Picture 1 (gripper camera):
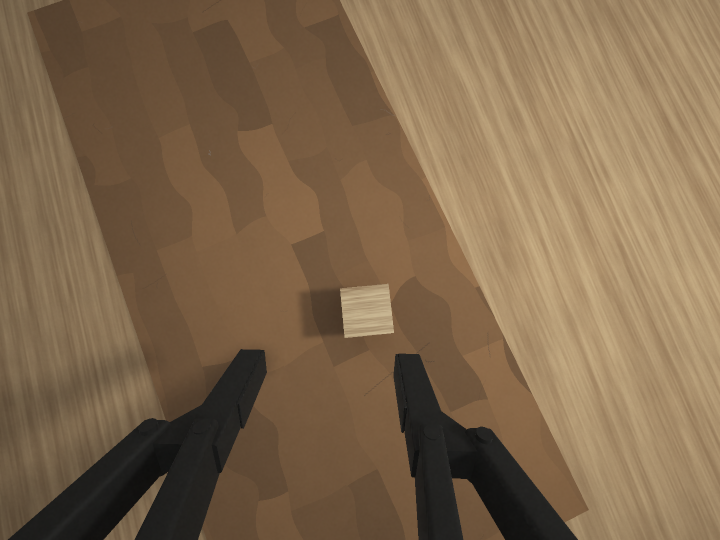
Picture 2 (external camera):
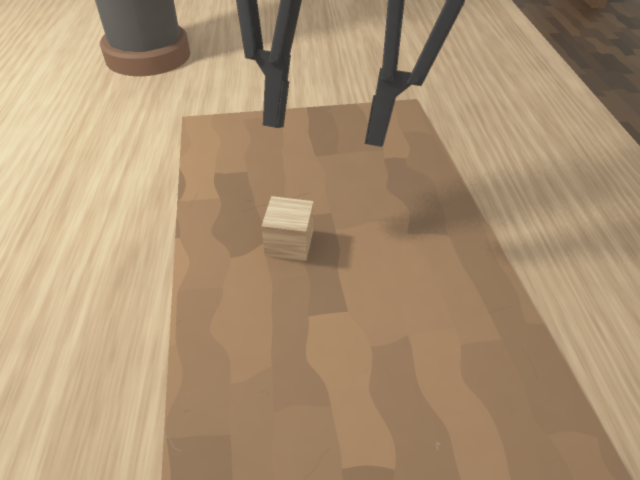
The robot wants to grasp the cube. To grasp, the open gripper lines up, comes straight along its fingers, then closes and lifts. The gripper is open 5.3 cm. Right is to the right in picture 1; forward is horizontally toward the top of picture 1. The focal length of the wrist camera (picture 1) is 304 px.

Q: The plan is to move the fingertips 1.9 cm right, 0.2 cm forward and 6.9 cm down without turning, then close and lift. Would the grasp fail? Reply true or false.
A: true
